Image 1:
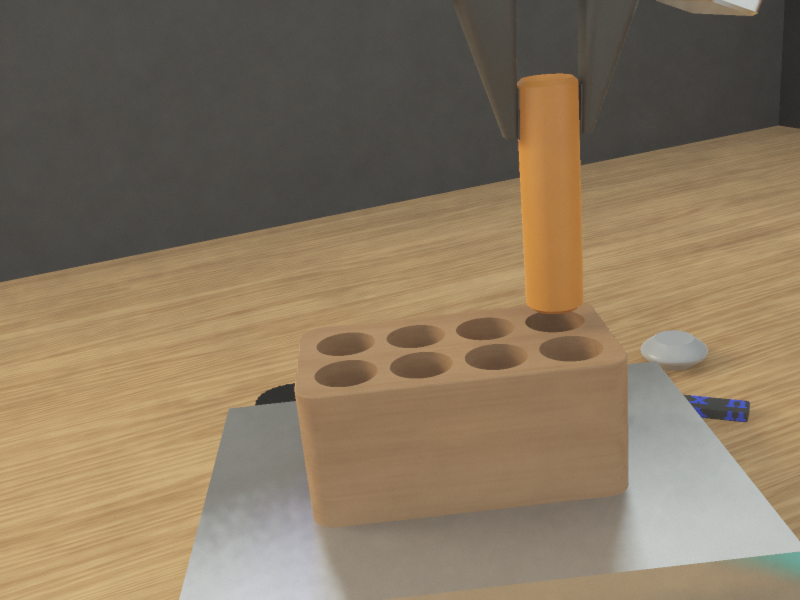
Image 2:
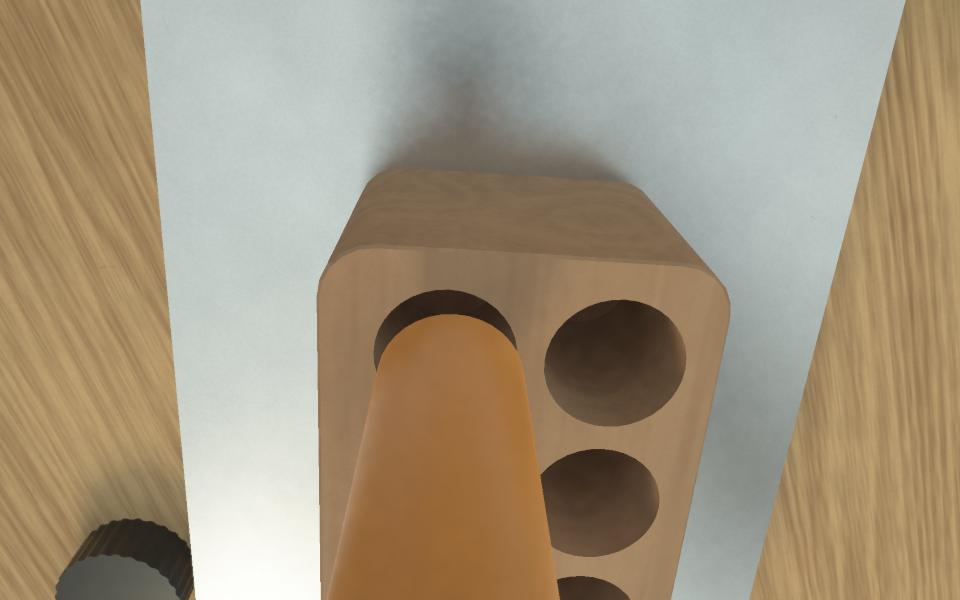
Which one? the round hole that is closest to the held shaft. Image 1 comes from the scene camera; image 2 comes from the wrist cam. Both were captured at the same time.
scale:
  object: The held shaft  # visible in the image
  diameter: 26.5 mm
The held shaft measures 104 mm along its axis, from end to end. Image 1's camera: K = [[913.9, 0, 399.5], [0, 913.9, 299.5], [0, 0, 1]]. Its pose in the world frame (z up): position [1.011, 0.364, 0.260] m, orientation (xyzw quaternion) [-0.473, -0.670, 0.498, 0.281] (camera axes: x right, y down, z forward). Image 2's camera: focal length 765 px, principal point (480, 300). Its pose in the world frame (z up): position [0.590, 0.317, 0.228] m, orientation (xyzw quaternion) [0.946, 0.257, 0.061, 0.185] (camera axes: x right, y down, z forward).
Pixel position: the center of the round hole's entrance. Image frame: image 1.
(554, 320)
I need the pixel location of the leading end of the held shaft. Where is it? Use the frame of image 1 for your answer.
(554, 305)
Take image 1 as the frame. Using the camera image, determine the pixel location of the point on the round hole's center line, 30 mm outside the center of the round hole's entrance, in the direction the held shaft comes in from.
(552, 260)
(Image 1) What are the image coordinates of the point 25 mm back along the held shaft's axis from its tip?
(553, 254)
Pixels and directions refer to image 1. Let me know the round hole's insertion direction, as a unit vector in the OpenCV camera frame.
[0.09, 0.93, 0.35]
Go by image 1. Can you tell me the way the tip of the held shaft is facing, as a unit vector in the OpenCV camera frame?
[0.09, 0.93, 0.35]
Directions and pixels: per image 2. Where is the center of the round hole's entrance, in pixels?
(445, 356)
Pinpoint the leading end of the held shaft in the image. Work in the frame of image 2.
(450, 376)
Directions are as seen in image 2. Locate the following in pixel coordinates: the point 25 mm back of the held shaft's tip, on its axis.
(448, 454)
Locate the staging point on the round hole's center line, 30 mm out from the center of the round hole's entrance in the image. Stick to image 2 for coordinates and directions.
(441, 442)
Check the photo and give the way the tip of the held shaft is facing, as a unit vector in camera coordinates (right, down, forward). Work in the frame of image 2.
[-0.02, -0.38, 0.92]
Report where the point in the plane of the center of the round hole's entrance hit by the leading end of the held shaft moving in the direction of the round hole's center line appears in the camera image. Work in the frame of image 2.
(451, 355)
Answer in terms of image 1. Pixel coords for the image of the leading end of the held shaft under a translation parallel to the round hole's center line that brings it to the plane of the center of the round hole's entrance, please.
(555, 321)
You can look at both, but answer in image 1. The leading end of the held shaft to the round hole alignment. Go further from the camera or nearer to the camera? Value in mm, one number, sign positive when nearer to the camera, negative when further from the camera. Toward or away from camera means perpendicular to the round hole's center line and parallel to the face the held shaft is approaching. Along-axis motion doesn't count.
-1.1
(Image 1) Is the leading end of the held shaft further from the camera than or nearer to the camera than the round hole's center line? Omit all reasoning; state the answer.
nearer
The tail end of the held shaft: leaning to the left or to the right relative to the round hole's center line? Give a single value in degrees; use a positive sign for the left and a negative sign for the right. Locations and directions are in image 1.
0
